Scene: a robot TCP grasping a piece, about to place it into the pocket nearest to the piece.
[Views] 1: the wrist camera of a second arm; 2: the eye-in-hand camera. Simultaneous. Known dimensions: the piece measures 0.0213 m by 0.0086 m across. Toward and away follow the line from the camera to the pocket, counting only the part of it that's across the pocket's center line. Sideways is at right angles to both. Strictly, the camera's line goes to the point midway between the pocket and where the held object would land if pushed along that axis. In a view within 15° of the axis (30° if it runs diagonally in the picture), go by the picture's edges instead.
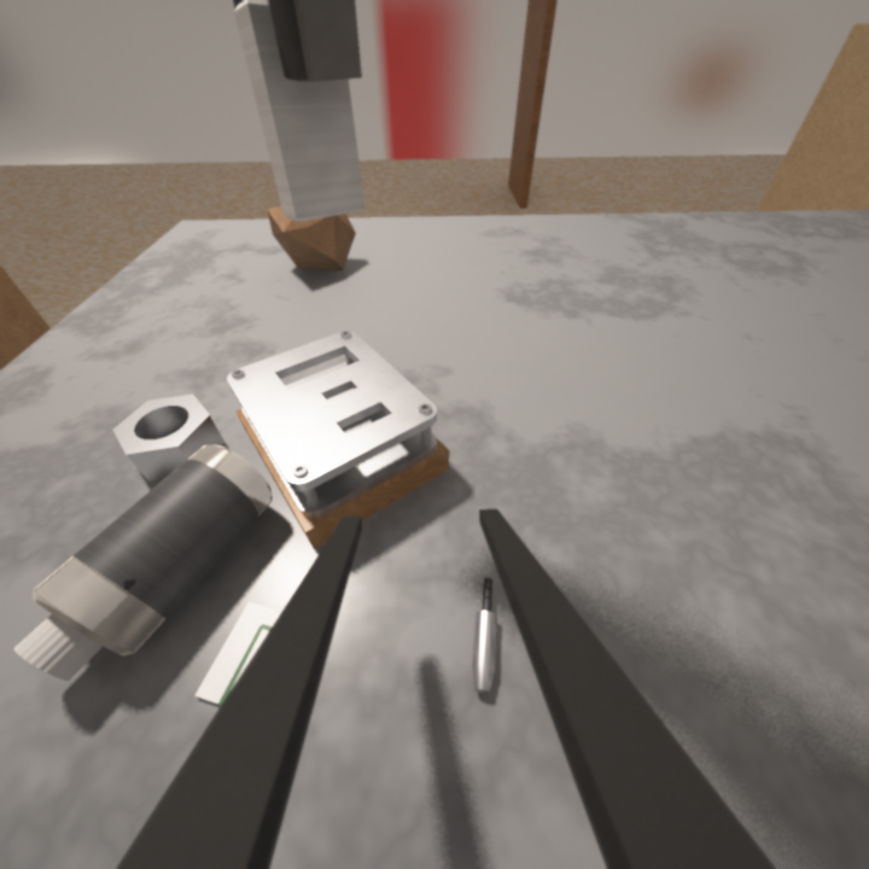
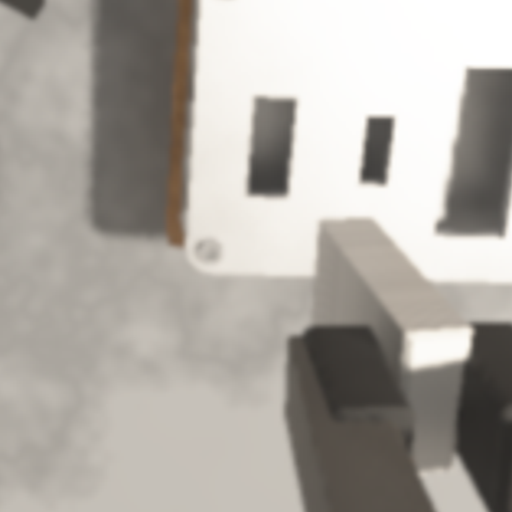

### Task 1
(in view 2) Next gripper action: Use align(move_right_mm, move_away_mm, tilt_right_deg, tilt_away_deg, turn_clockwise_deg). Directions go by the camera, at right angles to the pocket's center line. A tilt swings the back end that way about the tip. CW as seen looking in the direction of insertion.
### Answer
align(-0.8, -0.9, -5, -7, 3)
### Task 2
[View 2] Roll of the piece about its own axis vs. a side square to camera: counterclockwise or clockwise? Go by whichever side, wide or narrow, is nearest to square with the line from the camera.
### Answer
Clockwise
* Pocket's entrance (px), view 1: (364, 417)
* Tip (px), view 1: (325, 214)
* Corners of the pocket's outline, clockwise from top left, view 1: (335, 422), (380, 401), (392, 413), (346, 435)
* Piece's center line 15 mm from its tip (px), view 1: (314, 150)
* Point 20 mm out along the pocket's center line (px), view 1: (357, 381)
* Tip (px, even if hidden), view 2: (338, 278)
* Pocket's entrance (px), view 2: (271, 147)
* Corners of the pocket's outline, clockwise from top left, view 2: (253, 95), (298, 96), (289, 198), (245, 197)
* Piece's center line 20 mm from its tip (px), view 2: (379, 334)
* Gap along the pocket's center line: 79.6 mm
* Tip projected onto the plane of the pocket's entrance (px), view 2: (276, 149)
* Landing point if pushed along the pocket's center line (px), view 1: (363, 416)
